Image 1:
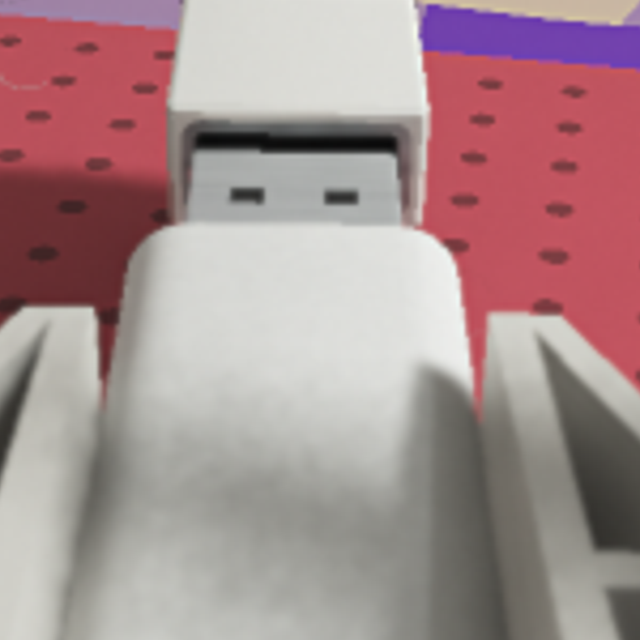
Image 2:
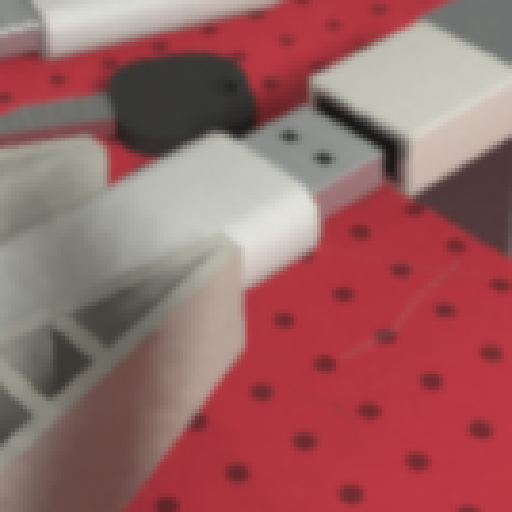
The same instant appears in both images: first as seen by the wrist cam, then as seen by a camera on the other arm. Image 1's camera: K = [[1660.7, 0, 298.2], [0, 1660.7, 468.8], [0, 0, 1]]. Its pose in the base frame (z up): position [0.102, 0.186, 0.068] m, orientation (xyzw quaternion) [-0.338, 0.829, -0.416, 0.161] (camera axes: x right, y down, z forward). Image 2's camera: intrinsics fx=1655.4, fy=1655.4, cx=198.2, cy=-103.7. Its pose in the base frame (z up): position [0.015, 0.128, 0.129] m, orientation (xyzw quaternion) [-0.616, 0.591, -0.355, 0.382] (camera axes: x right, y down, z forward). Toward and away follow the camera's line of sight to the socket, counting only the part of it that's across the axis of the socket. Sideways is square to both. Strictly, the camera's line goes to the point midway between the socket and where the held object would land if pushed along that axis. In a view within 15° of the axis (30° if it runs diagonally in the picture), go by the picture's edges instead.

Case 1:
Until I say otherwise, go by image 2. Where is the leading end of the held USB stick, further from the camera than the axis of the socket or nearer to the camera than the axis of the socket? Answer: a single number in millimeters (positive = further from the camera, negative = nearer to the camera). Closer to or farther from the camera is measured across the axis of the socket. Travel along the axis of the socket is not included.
0.1
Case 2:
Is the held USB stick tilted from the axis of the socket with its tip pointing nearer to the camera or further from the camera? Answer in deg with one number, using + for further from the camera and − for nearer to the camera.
0
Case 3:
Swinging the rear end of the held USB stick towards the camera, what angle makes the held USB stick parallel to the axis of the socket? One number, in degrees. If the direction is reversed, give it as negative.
0
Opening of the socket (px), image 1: [296, 170]
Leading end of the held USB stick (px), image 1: [293, 185]
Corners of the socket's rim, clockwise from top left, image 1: [193, 131], [400, 135], [396, 207], [195, 204]
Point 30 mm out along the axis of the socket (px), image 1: [292, 468]
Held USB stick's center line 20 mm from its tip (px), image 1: [291, 371]
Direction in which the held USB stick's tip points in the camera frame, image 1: [0.00, -0.60, 0.80]
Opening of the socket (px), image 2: [357, 137]
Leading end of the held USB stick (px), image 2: [343, 144]
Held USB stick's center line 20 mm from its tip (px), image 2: [205, 221]
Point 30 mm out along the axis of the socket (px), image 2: [145, 255]
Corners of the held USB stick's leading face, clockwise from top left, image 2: [305, 103], [384, 151], [383, 185], [305, 137]
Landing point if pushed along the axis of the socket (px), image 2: [356, 137]
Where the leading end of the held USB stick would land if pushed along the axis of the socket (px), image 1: [294, 170]
